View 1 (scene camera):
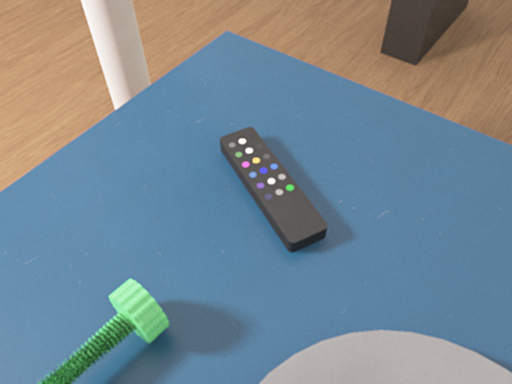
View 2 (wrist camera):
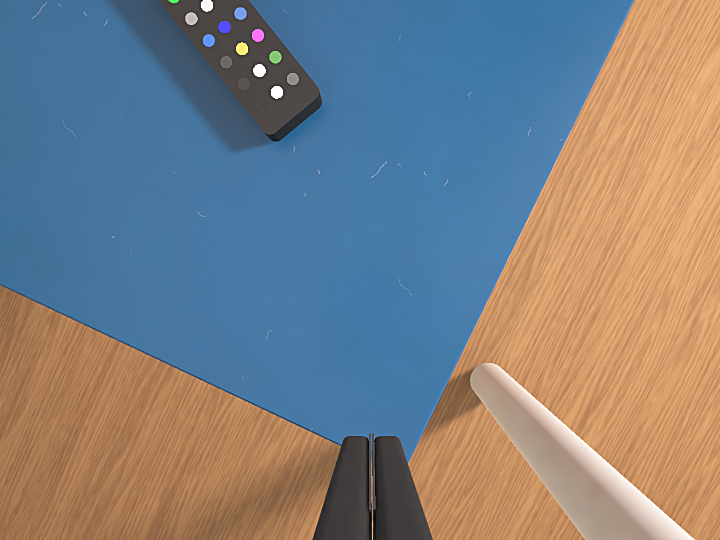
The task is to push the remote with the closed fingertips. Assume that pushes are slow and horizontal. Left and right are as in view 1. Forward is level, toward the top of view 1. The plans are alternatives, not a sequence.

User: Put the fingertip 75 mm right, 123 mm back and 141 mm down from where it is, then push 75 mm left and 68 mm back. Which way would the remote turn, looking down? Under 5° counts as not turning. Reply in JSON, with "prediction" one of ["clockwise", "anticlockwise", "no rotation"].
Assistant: {"prediction": "anticlockwise"}

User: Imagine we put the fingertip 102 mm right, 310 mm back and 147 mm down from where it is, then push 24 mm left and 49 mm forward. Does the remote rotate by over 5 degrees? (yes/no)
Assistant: no

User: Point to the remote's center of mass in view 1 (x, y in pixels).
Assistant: (269, 184)

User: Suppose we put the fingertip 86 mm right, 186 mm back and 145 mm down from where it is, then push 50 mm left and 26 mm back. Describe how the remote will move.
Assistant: It slides, and turns counterclockwise by about 25° (seen from above).

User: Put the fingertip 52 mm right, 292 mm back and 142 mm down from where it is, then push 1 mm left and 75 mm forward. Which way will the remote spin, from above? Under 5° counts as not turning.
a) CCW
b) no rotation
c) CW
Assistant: a

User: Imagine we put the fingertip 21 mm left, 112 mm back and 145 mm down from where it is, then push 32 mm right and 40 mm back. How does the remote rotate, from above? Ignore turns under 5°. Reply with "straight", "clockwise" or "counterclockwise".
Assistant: straight

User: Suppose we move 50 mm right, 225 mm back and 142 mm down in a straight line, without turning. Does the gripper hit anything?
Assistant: Yes

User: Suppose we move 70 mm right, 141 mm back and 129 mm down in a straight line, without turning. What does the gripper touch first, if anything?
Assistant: Nothing
